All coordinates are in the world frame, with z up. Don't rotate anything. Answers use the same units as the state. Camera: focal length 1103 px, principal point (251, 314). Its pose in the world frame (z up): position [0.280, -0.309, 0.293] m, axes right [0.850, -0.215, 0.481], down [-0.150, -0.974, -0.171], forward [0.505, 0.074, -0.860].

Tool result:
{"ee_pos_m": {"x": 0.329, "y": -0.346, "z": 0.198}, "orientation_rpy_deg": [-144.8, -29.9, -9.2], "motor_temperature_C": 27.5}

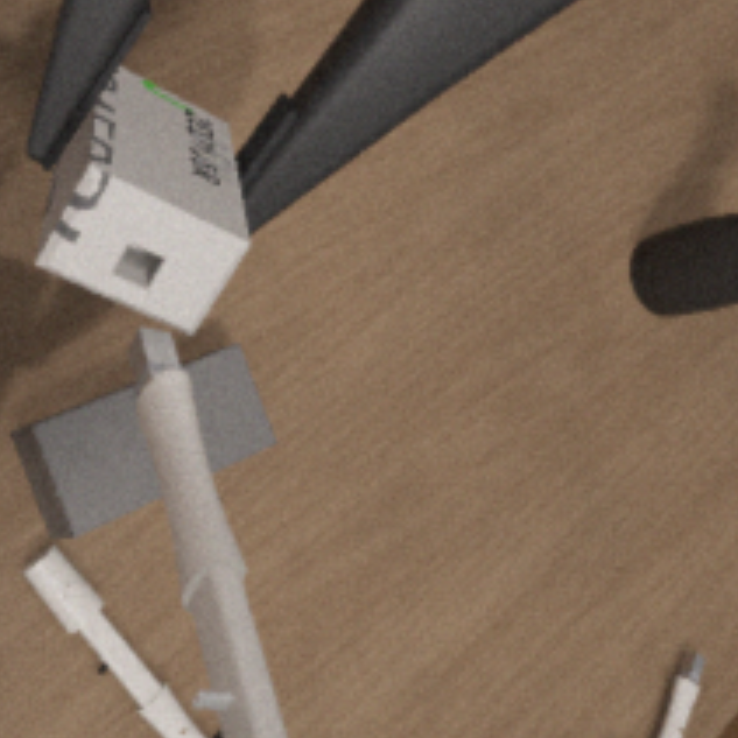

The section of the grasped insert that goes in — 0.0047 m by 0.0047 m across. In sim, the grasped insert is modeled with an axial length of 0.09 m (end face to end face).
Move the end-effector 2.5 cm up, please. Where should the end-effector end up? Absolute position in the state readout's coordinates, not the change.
{"x": 0.329, "y": -0.346, "z": 0.223}
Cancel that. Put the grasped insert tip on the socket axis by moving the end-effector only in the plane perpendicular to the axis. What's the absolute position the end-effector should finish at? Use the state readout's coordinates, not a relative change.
{"x": 0.327, "y": -0.337, "z": 0.204}
